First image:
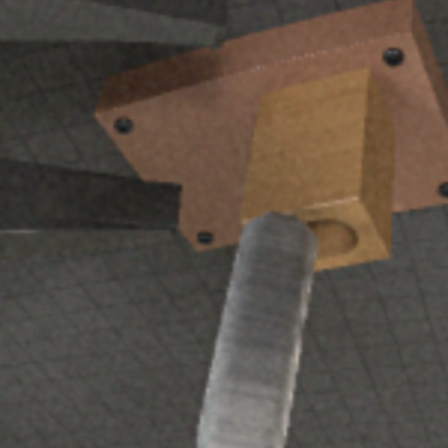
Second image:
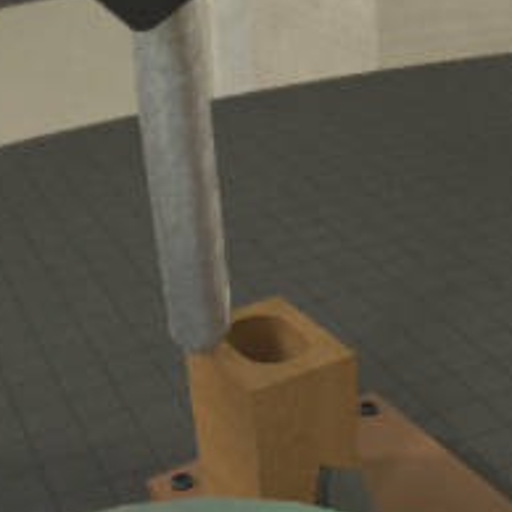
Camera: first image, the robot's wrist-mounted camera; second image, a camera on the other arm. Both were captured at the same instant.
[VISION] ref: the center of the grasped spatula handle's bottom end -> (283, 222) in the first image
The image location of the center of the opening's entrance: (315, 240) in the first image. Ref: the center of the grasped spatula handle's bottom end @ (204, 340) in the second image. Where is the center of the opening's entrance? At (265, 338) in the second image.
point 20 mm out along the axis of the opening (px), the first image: (308, 318)
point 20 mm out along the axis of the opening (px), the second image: (257, 234)
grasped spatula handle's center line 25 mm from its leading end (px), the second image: (186, 207)
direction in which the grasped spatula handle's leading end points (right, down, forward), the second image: [0.03, 0.74, 0.67]
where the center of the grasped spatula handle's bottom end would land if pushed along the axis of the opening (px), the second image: (207, 364)
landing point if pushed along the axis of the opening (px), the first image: (285, 204)
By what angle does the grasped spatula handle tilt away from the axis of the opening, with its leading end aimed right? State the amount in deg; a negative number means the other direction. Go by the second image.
1
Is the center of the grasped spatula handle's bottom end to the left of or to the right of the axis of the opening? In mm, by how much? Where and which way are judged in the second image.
10.5 mm left
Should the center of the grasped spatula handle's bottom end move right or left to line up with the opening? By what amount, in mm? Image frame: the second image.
10.5 mm right
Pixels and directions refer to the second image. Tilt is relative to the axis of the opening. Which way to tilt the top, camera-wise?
Away from the camera.
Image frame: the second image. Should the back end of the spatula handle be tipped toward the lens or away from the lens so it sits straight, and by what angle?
Away from the lens, 4°
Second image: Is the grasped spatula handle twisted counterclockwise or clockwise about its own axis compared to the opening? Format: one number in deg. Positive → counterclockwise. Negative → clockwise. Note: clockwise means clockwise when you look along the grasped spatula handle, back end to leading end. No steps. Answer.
-33
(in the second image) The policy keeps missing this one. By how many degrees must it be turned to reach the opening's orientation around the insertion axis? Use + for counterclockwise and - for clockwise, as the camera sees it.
33°
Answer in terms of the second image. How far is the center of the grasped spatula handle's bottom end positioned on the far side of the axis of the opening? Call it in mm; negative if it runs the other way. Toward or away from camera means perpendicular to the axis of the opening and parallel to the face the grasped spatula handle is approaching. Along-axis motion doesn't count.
-6.8
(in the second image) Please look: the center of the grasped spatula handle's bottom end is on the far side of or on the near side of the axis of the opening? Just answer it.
near side
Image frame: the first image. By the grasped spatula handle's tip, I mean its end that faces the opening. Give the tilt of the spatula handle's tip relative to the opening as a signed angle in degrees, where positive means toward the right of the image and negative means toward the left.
+4°
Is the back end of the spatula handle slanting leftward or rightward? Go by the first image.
It slants leftward.
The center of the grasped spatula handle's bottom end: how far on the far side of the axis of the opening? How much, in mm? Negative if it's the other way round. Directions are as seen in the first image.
-10.5
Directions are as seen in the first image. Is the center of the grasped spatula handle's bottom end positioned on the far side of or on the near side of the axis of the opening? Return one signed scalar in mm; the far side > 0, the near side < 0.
-10.5
